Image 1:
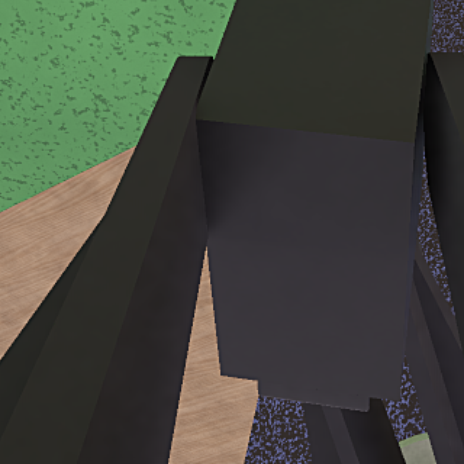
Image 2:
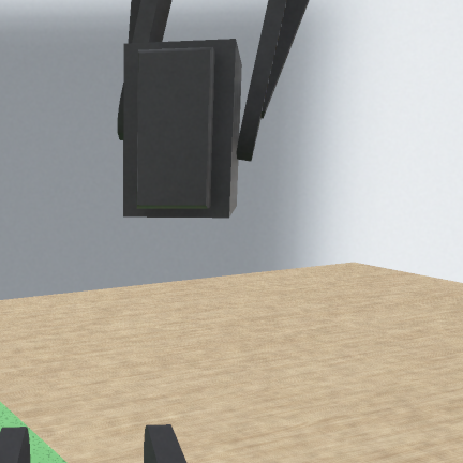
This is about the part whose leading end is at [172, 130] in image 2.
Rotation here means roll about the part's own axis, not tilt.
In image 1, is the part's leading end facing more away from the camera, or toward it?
Away
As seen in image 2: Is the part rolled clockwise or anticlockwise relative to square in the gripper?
Anticlockwise
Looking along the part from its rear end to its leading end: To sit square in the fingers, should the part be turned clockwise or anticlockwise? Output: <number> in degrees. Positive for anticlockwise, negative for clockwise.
10
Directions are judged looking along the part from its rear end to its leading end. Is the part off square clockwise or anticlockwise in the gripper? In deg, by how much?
Clockwise, 10 deg
